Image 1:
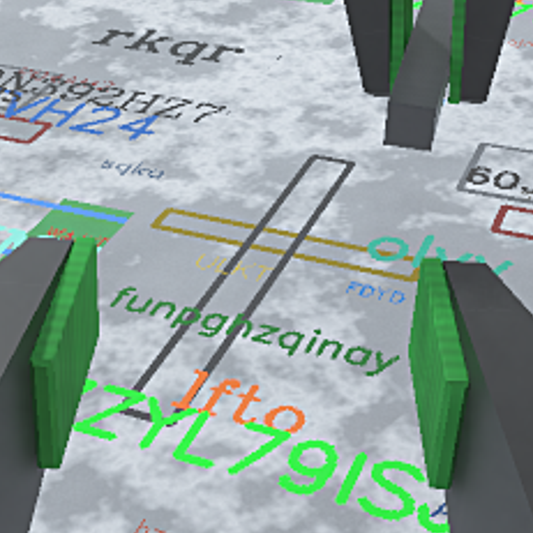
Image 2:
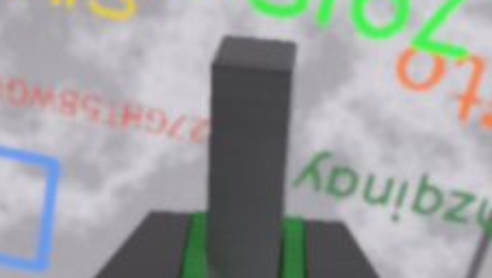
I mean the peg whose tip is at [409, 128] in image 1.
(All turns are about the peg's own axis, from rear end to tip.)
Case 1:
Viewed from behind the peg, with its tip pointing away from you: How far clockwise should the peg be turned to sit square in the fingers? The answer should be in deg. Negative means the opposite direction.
5
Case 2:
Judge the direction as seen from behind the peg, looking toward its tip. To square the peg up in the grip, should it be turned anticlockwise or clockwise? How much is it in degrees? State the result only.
5° clockwise
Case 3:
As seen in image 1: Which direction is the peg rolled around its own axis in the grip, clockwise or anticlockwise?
clockwise
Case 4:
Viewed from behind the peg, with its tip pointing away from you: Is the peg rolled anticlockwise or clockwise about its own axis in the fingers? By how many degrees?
5° anticlockwise
